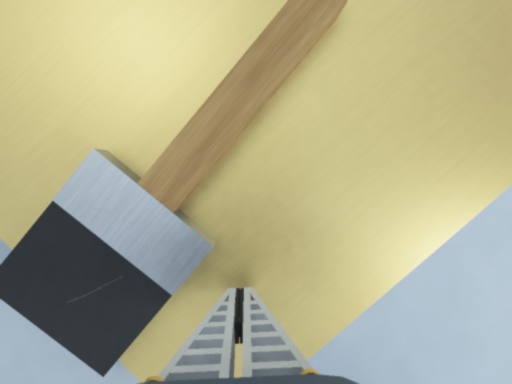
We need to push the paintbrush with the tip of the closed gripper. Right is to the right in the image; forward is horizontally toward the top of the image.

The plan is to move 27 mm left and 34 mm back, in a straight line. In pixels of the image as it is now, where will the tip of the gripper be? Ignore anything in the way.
(176, 377)

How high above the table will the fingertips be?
9 mm

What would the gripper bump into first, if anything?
Nothing
